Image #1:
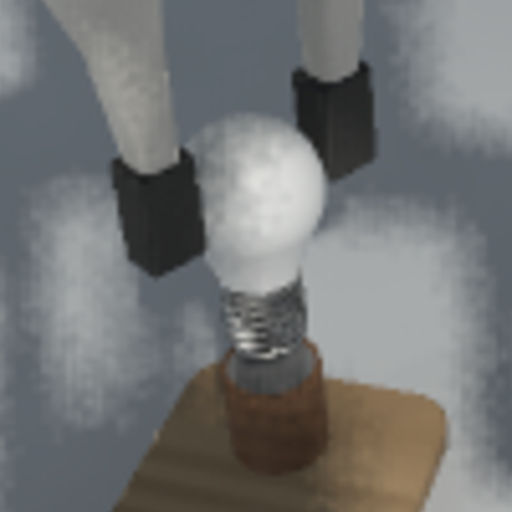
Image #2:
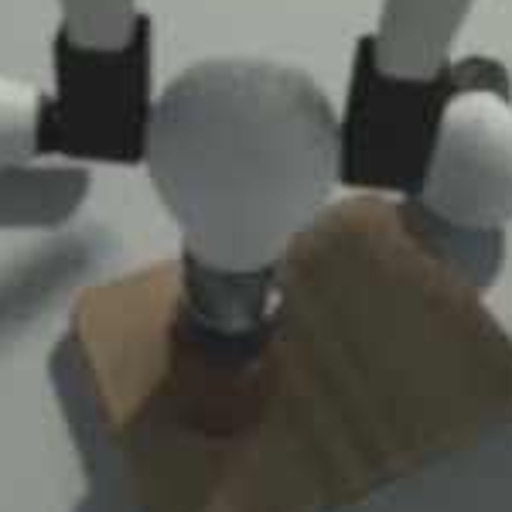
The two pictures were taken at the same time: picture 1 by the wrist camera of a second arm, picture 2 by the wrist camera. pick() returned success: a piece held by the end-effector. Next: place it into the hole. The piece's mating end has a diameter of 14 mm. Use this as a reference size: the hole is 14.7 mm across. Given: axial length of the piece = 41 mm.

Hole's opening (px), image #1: (270, 364)
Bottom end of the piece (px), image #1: (267, 332)
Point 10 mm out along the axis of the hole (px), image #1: (265, 319)
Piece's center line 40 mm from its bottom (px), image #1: (241, 131)
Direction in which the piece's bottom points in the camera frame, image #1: [0.08, 0.81, 0.58]
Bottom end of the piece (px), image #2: (229, 292)
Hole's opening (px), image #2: (226, 322)
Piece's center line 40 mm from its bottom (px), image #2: (249, 79)
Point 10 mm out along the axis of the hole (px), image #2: (230, 281)
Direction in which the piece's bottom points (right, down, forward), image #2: [-0.05, 0.78, 0.63]
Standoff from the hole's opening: 7 mm
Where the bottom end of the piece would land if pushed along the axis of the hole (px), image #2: (226, 322)
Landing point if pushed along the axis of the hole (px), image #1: (271, 364)
